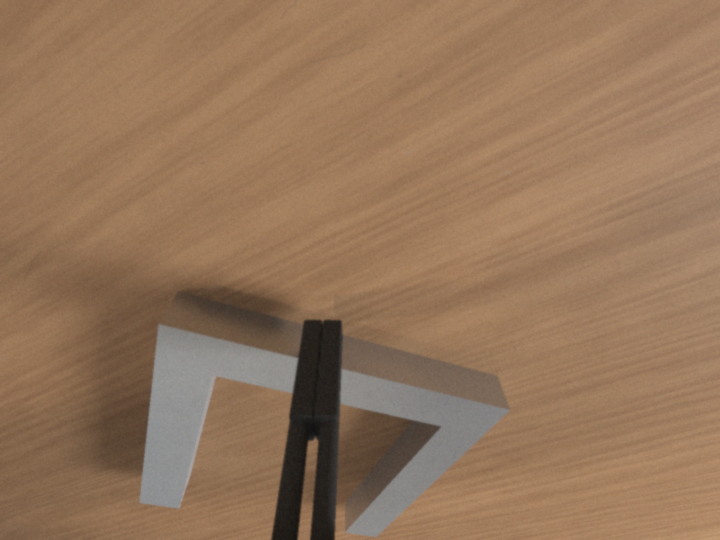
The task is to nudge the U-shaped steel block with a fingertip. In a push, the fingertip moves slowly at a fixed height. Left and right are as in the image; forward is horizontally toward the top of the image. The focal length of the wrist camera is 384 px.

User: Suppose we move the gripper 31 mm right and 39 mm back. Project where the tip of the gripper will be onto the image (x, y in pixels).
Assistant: (407, 399)

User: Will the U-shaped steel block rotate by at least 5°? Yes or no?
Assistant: Yes
